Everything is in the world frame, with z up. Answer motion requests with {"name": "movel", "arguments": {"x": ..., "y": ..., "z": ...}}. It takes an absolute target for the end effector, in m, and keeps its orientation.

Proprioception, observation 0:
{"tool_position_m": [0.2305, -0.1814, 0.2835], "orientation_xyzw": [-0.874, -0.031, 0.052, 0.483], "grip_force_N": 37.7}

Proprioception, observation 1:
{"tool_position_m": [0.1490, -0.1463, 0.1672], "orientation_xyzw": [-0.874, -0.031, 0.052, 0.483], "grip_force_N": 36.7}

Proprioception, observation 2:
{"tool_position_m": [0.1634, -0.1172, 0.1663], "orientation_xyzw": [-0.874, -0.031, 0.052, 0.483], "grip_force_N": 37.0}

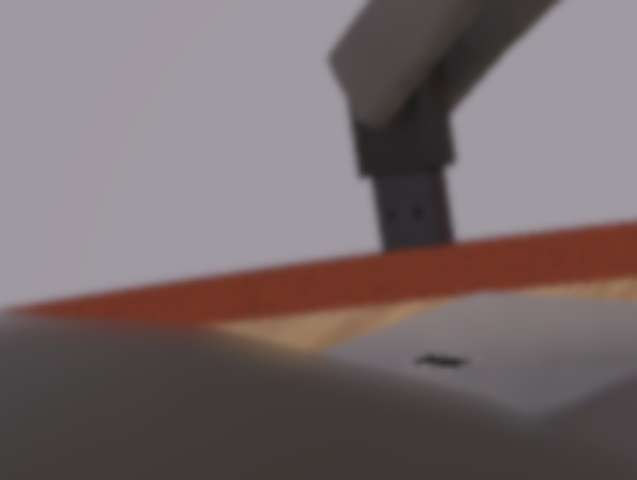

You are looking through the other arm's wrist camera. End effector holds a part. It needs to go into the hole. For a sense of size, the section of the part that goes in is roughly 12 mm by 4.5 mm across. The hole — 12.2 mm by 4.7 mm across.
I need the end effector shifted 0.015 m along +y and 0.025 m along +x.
{"name": "movel", "arguments": {"x": 0.1884, "y": -0.1022, "z": 0.1663}}

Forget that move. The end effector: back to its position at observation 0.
{"name": "movel", "arguments": {"x": 0.2305, "y": -0.1814, "z": 0.2835}}
